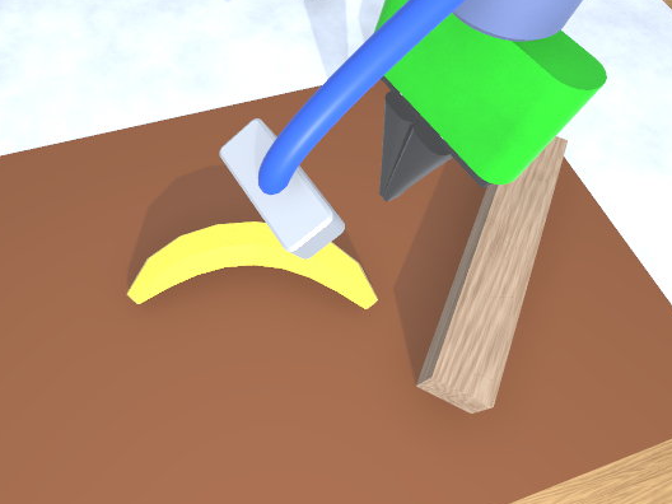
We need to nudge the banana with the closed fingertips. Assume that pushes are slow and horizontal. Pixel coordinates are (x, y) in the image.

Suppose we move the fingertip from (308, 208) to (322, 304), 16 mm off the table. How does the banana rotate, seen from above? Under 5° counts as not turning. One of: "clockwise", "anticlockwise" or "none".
clockwise
